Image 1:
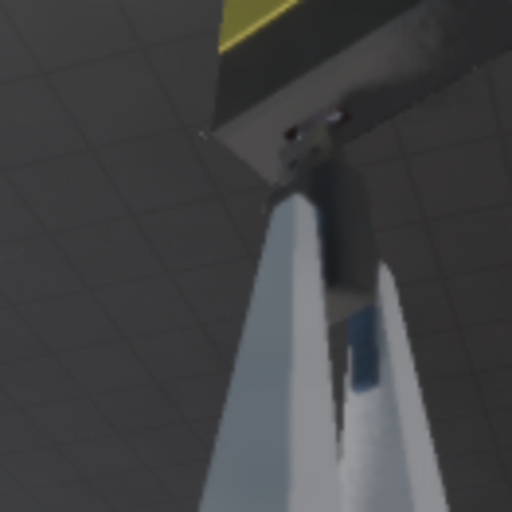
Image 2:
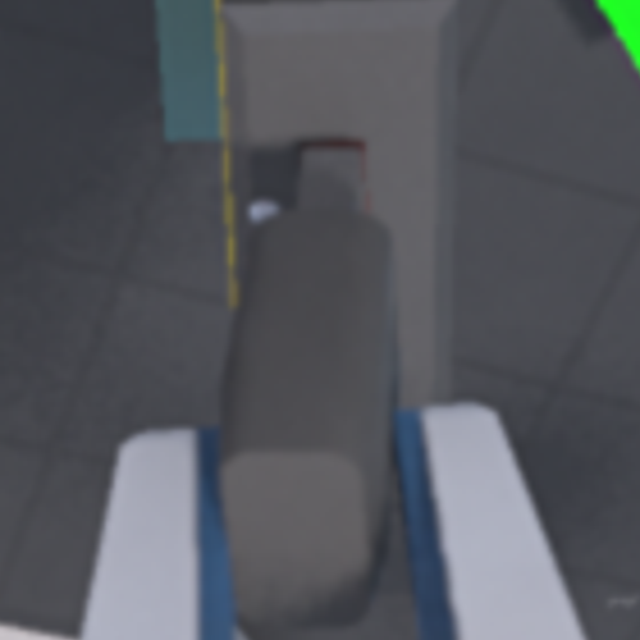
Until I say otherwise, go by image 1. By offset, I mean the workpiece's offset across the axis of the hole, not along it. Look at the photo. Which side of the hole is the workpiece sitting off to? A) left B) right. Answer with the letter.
A

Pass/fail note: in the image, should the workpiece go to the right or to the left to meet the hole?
To the right

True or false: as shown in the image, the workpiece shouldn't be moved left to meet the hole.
True

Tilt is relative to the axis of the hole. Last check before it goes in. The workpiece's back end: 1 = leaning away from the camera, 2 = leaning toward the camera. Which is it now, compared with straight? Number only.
1

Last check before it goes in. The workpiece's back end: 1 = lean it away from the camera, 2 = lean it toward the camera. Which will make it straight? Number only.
2

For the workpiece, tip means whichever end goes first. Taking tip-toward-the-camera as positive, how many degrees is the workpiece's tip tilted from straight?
6 degrees

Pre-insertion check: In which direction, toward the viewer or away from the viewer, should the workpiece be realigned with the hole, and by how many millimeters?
Toward the viewer, 0.9 mm

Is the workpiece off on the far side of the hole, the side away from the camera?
Yes

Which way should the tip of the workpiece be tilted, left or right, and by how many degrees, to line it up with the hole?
Right, 5 degrees

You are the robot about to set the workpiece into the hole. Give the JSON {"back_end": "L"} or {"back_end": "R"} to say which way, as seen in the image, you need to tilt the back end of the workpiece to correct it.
{"back_end": "L"}
